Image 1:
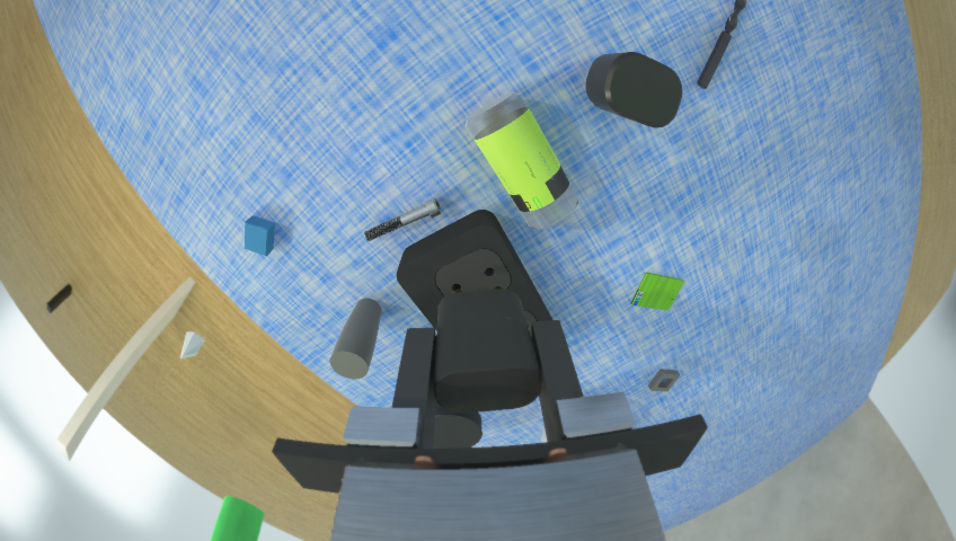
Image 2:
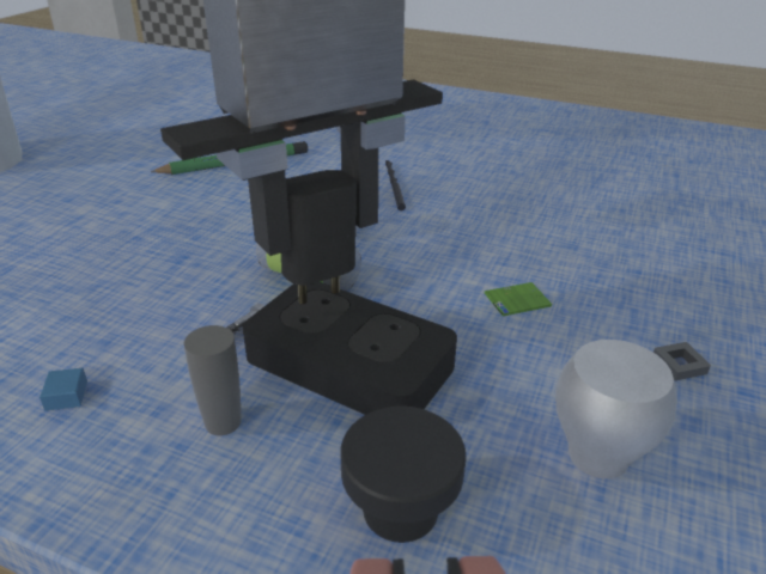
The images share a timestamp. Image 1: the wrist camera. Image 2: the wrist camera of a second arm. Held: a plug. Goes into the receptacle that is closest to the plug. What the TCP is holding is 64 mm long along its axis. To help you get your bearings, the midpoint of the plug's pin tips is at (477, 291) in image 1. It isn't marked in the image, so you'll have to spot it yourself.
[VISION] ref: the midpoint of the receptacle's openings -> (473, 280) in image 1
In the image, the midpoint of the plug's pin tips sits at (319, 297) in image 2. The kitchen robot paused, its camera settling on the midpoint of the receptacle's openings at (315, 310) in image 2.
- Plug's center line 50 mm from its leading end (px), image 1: (485, 364)
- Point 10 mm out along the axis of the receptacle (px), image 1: (473, 291)
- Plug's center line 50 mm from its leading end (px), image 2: (317, 208)
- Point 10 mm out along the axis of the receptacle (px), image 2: (314, 294)
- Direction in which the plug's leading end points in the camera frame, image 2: [-0.03, 0.85, 0.53]
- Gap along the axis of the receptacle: 8.1 mm
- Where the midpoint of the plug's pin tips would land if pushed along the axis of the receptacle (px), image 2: (320, 309)
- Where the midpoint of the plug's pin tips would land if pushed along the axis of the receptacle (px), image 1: (477, 281)

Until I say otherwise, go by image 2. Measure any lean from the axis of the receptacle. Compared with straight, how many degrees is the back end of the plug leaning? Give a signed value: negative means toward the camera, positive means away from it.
+2°

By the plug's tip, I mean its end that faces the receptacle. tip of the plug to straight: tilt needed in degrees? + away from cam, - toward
+2°

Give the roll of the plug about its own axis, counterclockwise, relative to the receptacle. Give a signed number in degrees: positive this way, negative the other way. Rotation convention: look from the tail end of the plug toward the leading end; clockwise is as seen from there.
-26

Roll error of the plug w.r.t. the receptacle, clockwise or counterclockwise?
Clockwise

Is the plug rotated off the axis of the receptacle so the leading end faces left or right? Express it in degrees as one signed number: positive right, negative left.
-1

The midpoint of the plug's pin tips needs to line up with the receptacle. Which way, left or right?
Left

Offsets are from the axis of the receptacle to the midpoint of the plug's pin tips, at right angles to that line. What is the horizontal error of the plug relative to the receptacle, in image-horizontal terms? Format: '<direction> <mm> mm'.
right 2.4 mm
